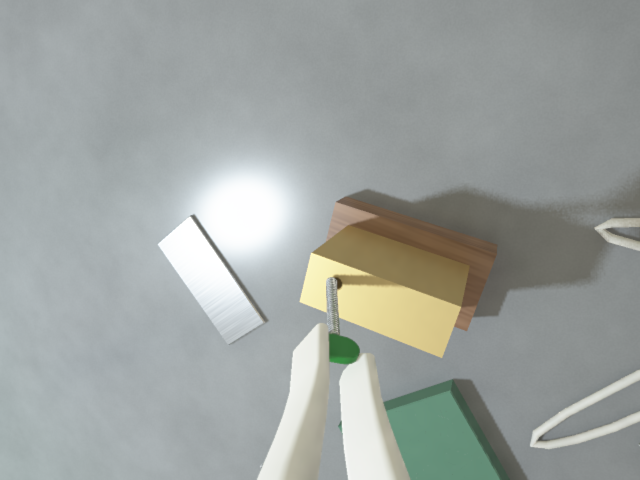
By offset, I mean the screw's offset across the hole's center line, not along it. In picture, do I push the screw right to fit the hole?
Yes
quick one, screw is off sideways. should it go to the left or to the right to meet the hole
to the right
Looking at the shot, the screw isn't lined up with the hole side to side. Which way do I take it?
Right
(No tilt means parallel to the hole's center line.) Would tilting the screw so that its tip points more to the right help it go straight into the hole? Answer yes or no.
yes
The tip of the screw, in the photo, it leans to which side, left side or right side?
left
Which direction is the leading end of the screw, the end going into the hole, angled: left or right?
left
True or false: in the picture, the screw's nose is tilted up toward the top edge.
True
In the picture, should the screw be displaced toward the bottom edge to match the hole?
Yes
